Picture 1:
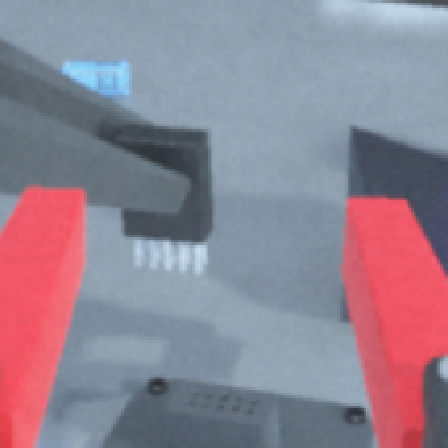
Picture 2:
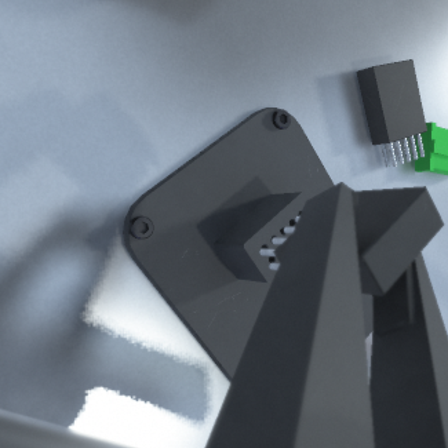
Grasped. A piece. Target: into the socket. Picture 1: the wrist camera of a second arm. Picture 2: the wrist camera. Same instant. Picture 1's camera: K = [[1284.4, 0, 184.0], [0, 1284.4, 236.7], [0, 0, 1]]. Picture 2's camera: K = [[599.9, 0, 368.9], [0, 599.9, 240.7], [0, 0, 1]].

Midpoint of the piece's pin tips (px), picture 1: [171, 264]
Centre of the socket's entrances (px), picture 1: [221, 401]
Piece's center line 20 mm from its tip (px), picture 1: [165, 184]
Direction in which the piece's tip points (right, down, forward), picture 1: [0.06, 0.88, 0.48]
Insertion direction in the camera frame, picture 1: [0.06, 0.88, 0.48]
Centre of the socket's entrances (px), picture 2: [287, 236]
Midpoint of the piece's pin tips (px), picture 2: [291, 237]
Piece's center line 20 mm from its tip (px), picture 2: [357, 238]
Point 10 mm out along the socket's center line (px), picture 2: [310, 237]
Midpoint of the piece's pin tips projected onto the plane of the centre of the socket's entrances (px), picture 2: [223, 235]
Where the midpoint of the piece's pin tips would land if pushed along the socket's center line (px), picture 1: [178, 365]
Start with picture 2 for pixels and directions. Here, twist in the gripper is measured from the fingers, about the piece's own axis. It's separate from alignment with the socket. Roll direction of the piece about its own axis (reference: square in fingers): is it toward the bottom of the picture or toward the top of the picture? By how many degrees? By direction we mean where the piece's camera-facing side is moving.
Up, 25°
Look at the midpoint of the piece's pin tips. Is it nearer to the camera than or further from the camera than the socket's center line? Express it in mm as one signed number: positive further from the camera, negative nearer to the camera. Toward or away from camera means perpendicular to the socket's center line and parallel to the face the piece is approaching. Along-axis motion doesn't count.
-18
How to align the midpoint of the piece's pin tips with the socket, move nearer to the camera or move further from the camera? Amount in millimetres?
Further, 18 mm
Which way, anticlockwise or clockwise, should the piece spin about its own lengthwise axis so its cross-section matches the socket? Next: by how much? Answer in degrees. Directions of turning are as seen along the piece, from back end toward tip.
0°
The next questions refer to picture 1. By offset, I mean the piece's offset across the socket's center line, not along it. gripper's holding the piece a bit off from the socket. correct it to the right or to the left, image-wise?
to the right
